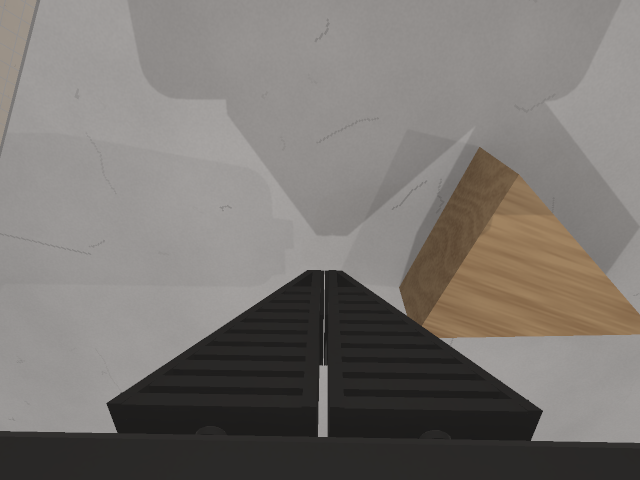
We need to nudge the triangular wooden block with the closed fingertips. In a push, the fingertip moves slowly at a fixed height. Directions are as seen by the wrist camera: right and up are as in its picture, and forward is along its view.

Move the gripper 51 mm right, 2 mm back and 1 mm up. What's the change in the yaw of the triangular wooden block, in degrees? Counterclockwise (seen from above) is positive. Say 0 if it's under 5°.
20
